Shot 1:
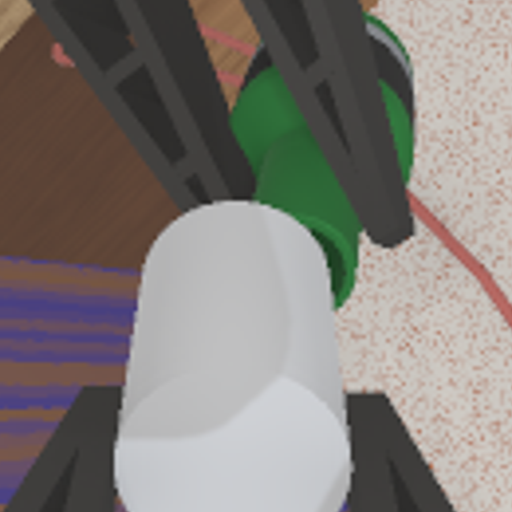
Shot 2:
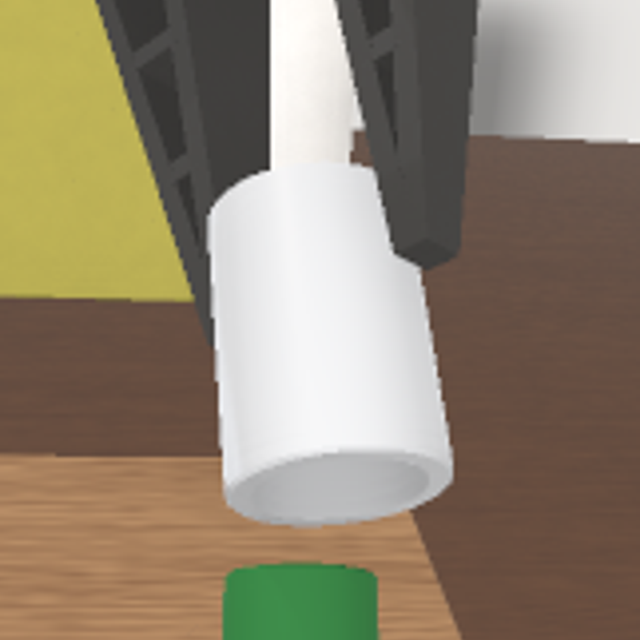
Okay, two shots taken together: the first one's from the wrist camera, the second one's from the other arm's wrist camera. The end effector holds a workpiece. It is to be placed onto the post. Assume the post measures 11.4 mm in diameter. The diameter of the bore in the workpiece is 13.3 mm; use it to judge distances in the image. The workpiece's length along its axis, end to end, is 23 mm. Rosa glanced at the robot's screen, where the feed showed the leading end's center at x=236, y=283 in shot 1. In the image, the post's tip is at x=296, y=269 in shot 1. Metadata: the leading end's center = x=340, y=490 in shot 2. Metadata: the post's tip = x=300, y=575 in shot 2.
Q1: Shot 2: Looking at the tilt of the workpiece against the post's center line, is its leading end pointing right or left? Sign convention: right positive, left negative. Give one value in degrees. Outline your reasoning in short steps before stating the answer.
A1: Leading end at x=340, y=490
20 mm back along its center line: x=312, y=254
If it were straight, that would be at x=336, y=242
The difference has a component of 23.7 px left
At about 12.21 px/mm, that's 23.7 / 12.21 = 1.9 mm
Its back end leans asin(1.9 / 20) = 5° that way, so its leading end points right
So: 5
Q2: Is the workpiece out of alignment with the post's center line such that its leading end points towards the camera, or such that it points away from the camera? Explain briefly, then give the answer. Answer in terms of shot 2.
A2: Leading end at x=340, y=490
20 mm back along its center line: x=312, y=254
If it were straight, that would be at x=336, y=242
The difference has a component of 9.8 px away from the camera
At about 5.01 px/mm, that's 9.8 / 5.01 = 2.0 mm
Its back end leans asin(2.0 / 20) = 6° that way, so its leading end points towards the camera
So: Towards
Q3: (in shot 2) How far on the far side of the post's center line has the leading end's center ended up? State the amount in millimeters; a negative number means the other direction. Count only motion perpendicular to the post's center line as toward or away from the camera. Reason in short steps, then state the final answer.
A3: Shot 2: leading end at x=340, y=490, post at x=300, y=575
Shot 1: leading end at x=236, y=283, post at x=296, y=269
Let g be the gap along the axis, d the offset away from shot 2's camera, and s the offset to the right in shot 2
s ≈ 3.0 mm
In shot 2 it looks 5.9 mm out along the axis: 0.99 g - 0.15 d = 5.9
In shot 1 it looks -5.1 mm across the axis (right is positive): 0.74 d - 0.67 s = -5.1
Solving: g = 5.3 mm, d = -4.2 mm
So: -4.2
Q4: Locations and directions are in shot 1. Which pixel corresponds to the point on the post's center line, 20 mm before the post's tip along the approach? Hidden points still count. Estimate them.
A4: x=271, y=405
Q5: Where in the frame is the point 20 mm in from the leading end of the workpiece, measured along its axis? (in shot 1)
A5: x=233, y=434
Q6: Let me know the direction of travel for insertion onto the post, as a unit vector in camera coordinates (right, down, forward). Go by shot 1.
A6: [0.15, -0.27, 0.95]
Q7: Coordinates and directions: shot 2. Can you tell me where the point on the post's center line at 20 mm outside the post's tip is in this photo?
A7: x=300, y=322
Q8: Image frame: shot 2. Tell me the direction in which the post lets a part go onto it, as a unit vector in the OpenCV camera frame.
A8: [0.00, 0.89, -0.46]
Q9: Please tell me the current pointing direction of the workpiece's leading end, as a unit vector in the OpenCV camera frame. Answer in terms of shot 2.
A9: [0.10, 0.83, -0.55]
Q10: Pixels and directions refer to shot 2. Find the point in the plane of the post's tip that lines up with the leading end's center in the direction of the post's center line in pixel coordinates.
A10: x=341, y=565
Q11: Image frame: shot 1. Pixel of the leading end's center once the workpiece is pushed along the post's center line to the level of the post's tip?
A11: x=244, y=252
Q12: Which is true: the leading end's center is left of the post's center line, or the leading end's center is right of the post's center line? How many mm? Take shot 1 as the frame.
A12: Left, 5.1 mm
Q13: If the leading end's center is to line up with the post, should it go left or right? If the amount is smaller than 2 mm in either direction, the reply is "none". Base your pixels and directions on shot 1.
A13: Right
